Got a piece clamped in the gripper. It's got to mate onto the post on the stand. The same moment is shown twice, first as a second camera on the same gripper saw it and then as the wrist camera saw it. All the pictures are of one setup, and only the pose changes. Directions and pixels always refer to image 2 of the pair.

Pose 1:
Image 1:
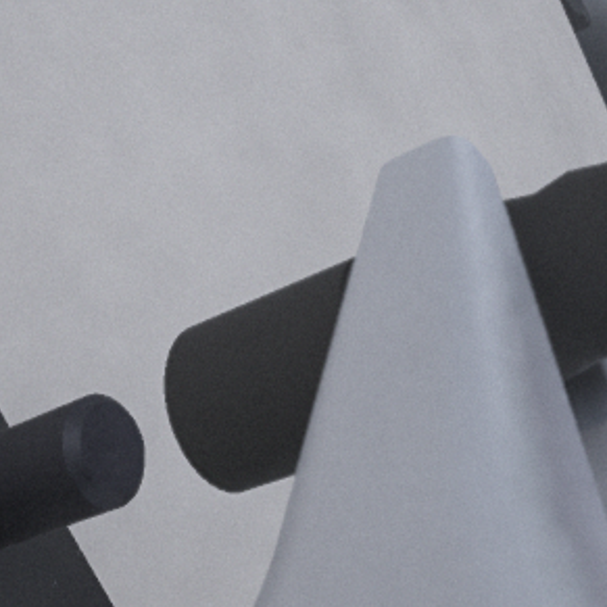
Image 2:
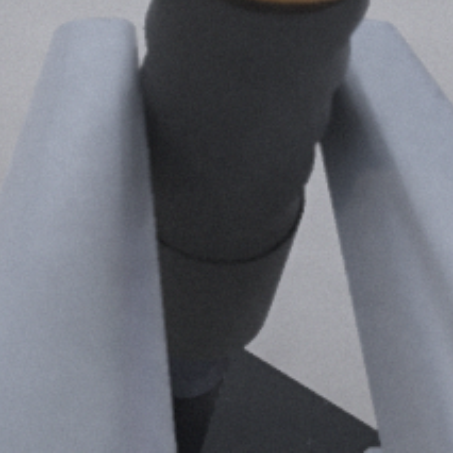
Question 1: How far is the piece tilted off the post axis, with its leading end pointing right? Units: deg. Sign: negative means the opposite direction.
0

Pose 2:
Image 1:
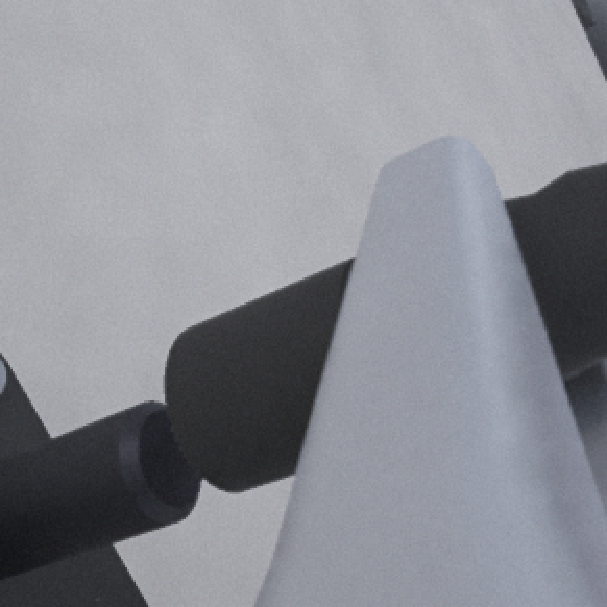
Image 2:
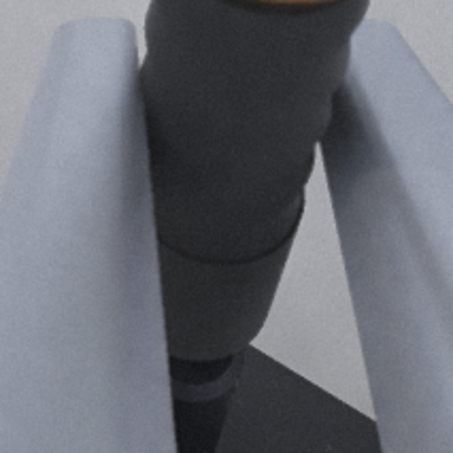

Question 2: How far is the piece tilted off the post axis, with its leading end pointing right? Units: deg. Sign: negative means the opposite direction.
0
